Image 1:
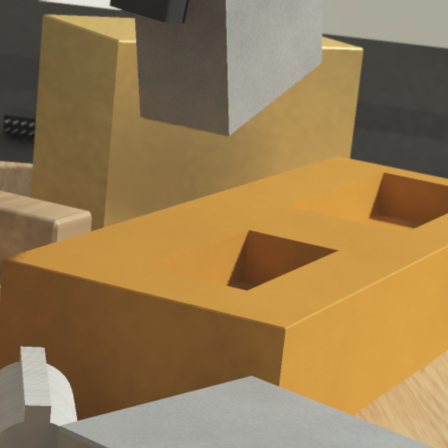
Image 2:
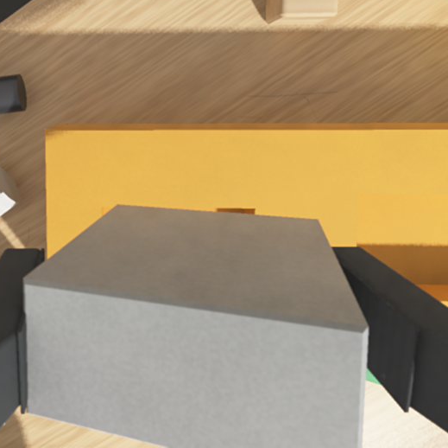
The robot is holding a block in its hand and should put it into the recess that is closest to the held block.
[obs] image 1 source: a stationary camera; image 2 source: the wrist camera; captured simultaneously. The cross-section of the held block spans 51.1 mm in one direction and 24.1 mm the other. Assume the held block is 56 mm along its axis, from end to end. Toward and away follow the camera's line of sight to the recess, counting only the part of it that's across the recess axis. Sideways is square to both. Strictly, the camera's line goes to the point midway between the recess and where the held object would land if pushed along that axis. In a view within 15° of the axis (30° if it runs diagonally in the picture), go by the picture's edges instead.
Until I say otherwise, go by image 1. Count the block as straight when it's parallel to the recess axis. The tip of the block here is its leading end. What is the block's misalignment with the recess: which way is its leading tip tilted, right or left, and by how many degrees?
Right, 6 degrees

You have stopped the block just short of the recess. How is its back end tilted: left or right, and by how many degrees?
Left, 6°

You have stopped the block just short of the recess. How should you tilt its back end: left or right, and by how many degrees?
Right, 6°

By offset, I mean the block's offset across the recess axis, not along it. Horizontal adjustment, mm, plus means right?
7.6 mm

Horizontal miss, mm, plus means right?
-7.6 mm

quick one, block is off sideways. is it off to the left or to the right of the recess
to the left

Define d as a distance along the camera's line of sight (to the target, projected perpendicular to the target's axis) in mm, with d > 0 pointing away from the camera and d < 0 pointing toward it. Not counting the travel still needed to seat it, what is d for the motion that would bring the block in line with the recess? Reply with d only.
-8.4

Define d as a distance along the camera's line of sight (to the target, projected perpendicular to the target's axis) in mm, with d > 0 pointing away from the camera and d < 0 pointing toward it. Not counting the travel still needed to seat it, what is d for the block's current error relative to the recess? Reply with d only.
8.4

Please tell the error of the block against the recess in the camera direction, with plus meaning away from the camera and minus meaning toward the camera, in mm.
+8.4 mm

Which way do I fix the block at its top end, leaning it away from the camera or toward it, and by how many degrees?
Away from the camera, 14°

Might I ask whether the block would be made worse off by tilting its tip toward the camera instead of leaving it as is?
No
